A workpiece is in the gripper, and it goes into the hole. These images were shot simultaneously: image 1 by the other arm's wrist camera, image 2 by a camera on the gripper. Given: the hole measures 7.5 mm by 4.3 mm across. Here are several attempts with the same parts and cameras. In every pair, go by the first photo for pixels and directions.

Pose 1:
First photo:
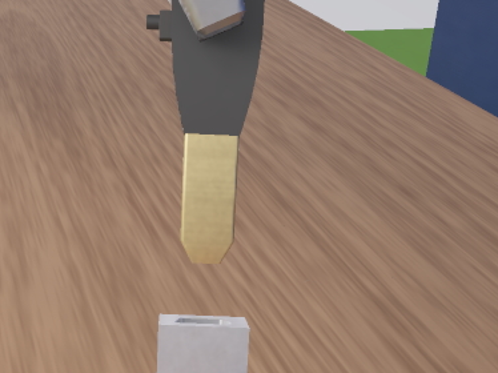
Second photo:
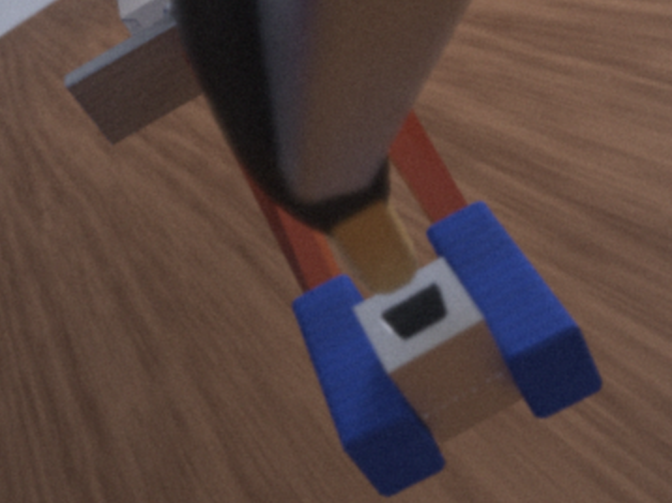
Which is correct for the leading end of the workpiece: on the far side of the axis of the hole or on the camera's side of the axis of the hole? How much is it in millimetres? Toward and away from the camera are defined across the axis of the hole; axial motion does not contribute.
0.0 mm
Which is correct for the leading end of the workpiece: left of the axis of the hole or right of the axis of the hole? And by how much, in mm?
0.0 mm
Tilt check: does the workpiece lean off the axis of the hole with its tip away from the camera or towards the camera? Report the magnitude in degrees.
0 deg
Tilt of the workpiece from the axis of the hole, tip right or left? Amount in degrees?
0 deg
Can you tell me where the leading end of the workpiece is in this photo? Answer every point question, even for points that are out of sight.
(205, 262)
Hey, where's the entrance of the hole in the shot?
(203, 320)
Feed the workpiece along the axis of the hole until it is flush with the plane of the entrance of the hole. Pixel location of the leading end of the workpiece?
(203, 320)
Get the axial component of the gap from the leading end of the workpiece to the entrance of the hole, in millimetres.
7.8 mm

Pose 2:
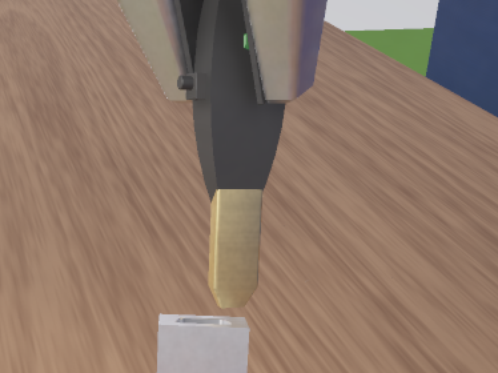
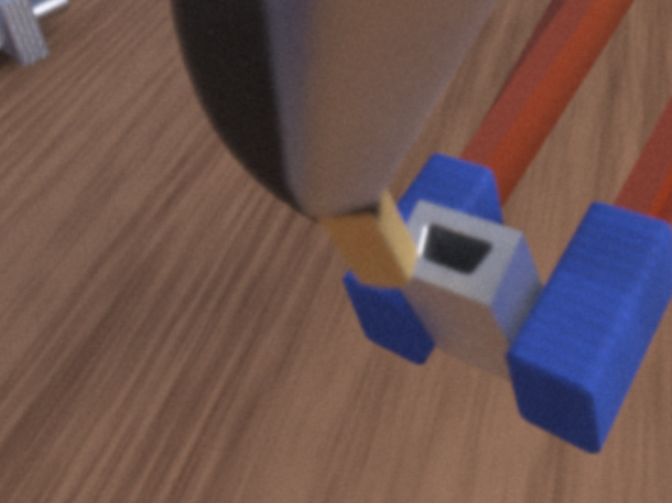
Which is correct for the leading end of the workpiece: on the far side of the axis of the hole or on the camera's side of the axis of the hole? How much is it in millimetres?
far side, 6.2 mm
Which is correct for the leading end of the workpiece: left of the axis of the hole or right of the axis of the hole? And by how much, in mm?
right, 3.6 mm
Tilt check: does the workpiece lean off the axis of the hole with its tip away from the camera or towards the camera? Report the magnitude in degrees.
away, 1 deg
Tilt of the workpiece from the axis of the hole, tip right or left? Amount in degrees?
right, 1 deg
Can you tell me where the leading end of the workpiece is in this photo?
(229, 306)
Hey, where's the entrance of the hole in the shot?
(203, 320)
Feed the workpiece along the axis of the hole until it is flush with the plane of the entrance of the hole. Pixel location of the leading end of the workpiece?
(229, 314)
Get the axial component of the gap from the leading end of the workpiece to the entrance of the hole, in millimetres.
1.2 mm

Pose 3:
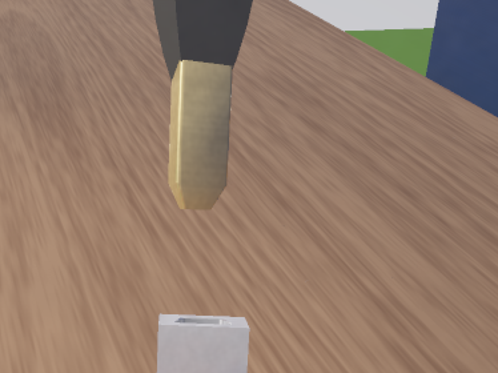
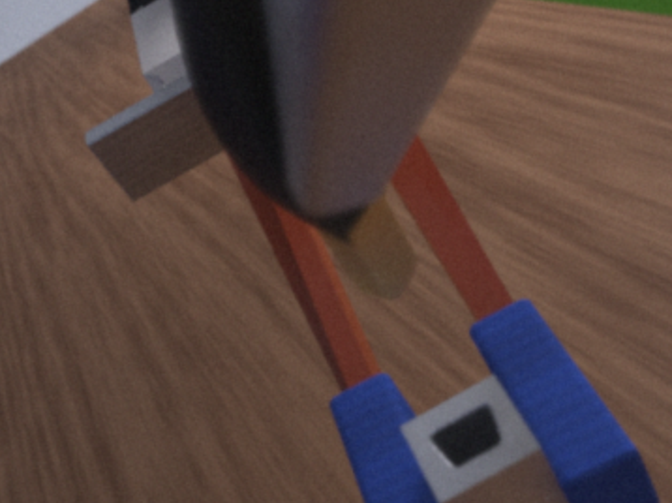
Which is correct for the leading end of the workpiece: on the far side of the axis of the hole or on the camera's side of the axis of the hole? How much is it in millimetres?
camera's side, 10.7 mm
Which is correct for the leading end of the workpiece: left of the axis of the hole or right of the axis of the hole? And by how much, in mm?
left, 1.8 mm
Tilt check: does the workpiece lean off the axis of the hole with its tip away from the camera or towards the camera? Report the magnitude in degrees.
towards, 1 deg
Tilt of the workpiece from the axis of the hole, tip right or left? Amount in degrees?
0 deg
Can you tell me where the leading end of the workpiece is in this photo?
(193, 209)
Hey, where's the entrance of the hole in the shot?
(203, 320)
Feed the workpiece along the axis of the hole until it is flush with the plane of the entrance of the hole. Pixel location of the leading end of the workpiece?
(188, 334)
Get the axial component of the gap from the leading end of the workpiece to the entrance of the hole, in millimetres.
15.2 mm

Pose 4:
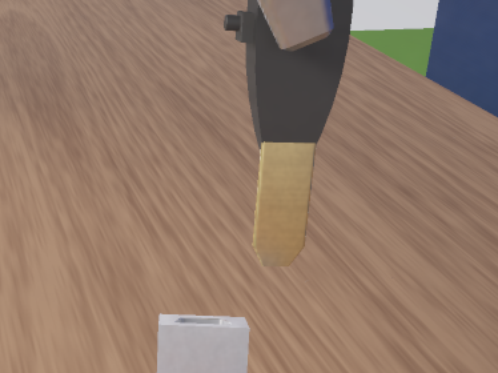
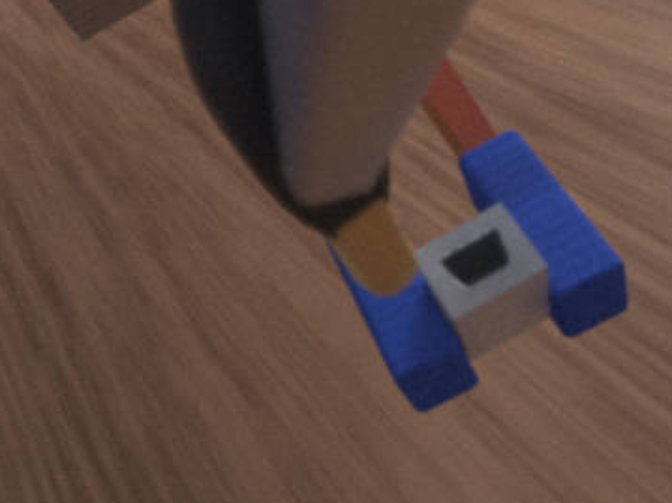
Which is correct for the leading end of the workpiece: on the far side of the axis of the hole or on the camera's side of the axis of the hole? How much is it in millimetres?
far side, 0.9 mm
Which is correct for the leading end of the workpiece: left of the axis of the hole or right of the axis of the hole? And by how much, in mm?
right, 9.1 mm
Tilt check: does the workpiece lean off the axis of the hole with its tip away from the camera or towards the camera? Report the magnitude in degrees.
away, 13 deg
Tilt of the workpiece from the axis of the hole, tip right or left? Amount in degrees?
left, 1 deg
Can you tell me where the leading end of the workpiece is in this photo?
(274, 263)
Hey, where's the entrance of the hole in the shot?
(203, 320)
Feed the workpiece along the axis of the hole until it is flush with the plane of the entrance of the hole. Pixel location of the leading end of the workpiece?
(270, 323)
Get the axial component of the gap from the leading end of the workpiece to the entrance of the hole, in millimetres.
8.0 mm
